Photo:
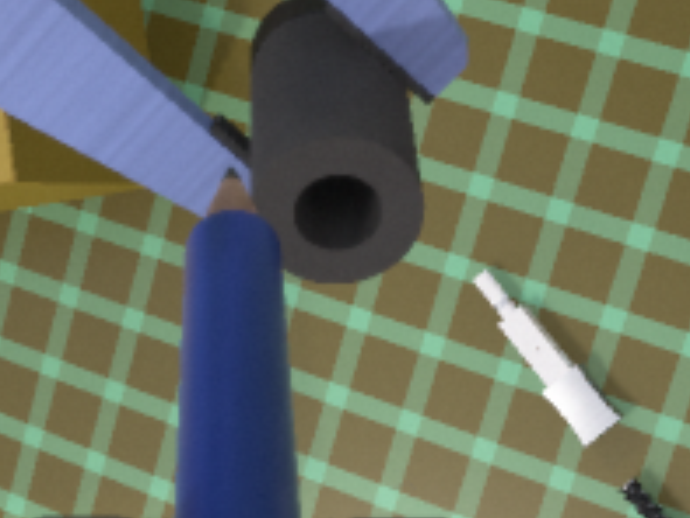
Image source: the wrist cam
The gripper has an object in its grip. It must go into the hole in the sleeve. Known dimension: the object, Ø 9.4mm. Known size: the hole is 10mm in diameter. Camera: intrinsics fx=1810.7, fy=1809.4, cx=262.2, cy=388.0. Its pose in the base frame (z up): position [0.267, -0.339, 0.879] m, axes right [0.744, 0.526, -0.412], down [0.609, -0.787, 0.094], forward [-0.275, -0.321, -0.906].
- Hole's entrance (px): (337, 212)
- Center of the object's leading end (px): (231, 170)
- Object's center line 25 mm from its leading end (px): (233, 265)
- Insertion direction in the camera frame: [-0.01, -0.61, 0.79]
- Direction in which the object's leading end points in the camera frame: [-0.02, -0.47, 0.88]
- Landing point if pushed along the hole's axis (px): (231, 156)
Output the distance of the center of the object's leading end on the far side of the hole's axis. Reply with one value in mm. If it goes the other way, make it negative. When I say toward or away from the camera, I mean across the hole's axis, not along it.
-7.8
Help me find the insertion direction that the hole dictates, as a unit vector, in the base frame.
[-0.60, 0.23, -0.77]
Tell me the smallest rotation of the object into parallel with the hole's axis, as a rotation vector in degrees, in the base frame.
[7, 5, -4]
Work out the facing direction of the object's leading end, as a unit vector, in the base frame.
[-0.55, 0.08, -0.83]
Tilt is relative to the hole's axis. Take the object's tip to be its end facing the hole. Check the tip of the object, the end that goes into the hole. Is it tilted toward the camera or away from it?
Away from it
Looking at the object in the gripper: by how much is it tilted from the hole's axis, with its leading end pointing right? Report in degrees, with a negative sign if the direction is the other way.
-1
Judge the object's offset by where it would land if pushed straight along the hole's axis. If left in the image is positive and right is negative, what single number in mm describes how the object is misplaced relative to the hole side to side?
+11.6 mm
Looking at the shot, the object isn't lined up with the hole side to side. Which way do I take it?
Right
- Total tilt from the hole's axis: 10 degrees
